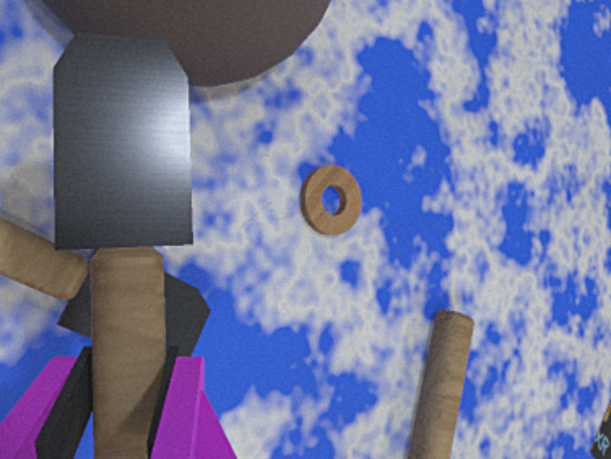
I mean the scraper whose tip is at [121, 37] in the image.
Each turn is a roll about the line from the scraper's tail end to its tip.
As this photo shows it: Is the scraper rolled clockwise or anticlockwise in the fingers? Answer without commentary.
Clockwise
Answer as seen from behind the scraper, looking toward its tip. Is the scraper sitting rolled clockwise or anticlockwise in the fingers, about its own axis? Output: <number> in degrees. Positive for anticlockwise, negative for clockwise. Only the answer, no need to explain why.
-19
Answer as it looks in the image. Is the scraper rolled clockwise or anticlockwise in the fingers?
Clockwise
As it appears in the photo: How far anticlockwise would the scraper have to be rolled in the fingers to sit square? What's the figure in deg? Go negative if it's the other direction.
19
